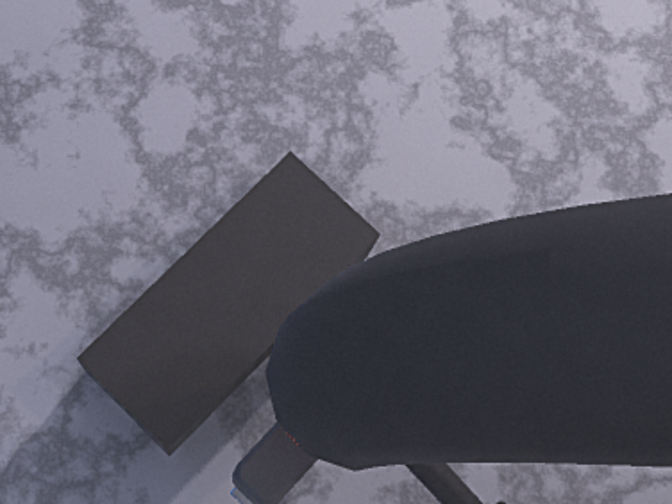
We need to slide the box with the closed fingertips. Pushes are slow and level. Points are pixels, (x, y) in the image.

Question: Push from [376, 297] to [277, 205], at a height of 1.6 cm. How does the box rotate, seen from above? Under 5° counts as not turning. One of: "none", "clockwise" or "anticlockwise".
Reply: anticlockwise
